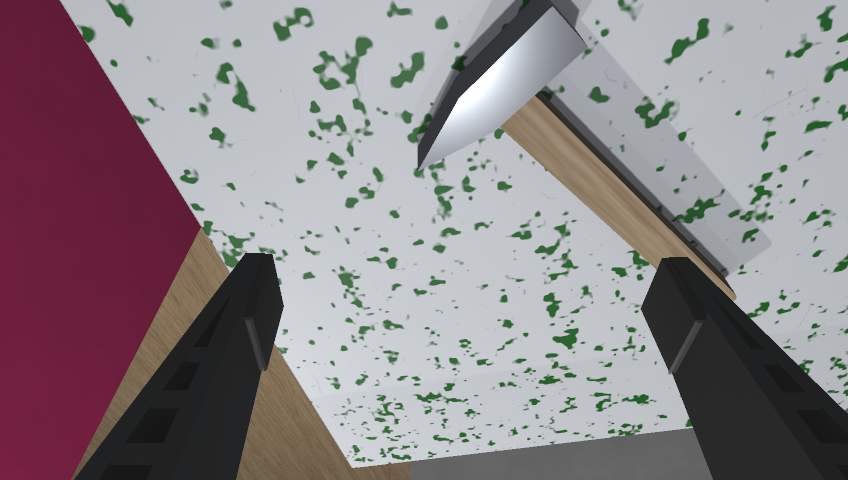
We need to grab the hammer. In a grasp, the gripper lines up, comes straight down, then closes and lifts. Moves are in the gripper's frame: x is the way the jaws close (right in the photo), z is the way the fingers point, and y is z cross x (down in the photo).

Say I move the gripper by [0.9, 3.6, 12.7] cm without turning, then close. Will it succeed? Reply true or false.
false

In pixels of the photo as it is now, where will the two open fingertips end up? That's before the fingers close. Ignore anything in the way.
[376, 129] and [539, 132]

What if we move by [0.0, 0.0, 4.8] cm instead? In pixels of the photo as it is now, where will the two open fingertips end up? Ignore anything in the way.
[317, 148] and [584, 151]

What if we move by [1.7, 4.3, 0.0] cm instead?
[379, 413] and [664, 414]

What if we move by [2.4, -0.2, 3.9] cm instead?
[410, 160] and [692, 163]

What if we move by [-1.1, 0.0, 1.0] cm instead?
[231, 245] and [577, 249]
